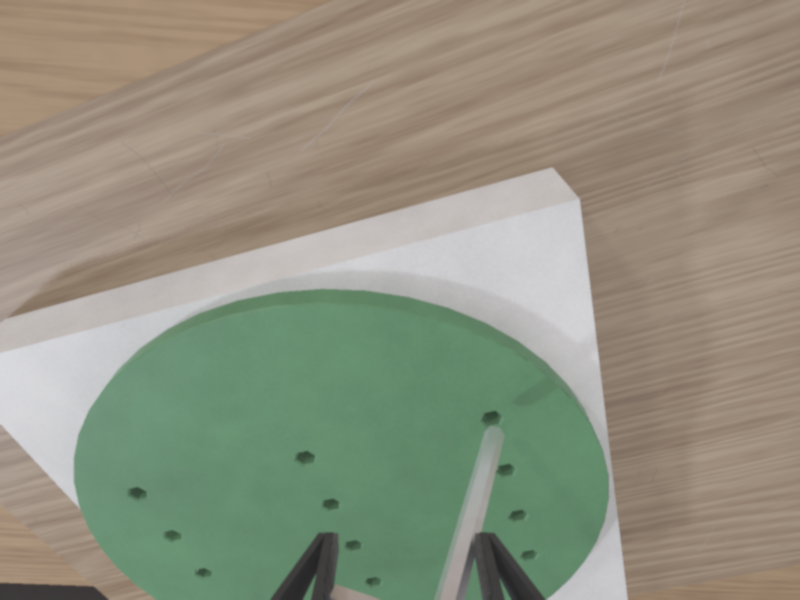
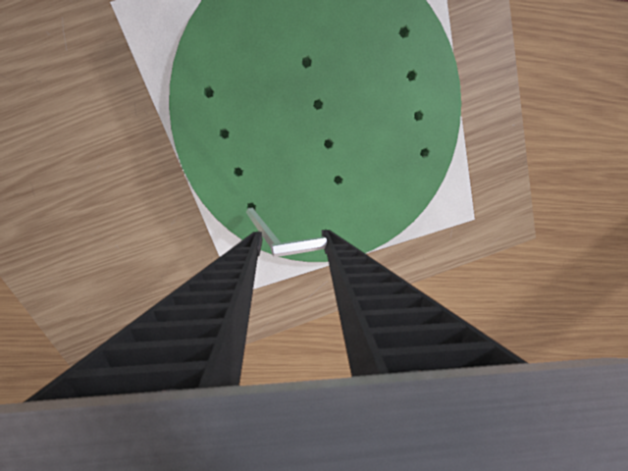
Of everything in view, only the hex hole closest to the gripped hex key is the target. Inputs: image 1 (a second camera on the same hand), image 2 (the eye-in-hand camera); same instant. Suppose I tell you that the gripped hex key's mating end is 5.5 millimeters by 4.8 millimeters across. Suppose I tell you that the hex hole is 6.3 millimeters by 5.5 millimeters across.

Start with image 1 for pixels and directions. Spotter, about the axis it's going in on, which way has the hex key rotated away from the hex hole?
Clockwise
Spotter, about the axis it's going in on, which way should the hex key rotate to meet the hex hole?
Counterclockwise
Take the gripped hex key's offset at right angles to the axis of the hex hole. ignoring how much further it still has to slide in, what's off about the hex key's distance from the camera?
it's too close
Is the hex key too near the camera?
Yes
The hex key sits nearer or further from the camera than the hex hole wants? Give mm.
Nearer, 2 mm.
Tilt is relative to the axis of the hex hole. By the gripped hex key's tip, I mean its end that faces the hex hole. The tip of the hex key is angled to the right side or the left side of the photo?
It is angled to the right side.
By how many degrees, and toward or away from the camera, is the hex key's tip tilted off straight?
11.3 degrees, away from the camera.
